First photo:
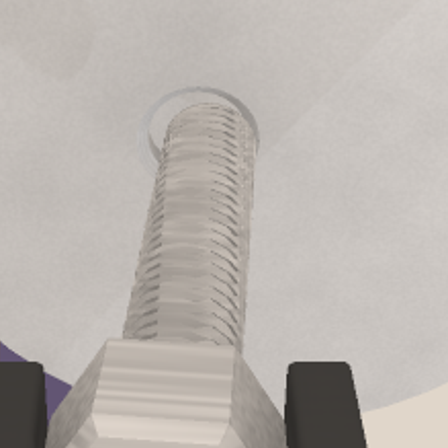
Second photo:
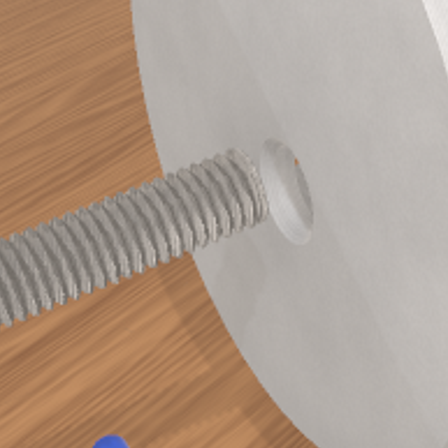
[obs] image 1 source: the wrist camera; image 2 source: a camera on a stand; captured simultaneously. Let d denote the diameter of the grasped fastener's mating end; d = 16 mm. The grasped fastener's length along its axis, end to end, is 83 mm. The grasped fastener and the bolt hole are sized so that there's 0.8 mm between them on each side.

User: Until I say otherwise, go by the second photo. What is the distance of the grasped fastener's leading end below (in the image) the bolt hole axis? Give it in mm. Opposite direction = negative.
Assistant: -3
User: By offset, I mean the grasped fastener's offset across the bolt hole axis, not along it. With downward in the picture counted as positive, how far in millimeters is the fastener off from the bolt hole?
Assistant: -3 mm
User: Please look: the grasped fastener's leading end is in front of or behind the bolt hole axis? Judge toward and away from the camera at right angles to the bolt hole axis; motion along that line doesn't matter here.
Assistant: Behind
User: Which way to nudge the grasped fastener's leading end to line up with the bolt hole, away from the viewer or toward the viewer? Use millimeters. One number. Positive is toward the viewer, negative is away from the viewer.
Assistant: 2
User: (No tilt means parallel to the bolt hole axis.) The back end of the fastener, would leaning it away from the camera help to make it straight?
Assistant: No
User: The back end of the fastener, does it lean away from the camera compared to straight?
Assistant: Yes
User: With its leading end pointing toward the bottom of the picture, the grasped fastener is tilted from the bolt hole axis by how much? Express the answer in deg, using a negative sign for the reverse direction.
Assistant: -5
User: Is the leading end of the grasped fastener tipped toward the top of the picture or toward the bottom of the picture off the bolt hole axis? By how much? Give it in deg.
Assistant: Up, 5°
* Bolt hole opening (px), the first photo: (197, 141)
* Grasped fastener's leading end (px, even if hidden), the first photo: (210, 142)
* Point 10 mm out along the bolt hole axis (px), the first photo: (199, 171)
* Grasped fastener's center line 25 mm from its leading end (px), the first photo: (198, 223)
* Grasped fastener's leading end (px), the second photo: (250, 184)
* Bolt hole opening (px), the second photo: (285, 191)
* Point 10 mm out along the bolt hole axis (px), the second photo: (239, 205)
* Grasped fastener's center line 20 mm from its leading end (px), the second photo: (155, 222)
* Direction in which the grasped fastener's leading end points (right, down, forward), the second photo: [0.85, -0.32, 0.42]
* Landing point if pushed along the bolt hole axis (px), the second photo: (277, 176)
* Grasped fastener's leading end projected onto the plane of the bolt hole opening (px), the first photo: (209, 125)
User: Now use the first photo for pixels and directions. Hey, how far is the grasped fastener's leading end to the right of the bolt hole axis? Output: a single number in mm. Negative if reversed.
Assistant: 2
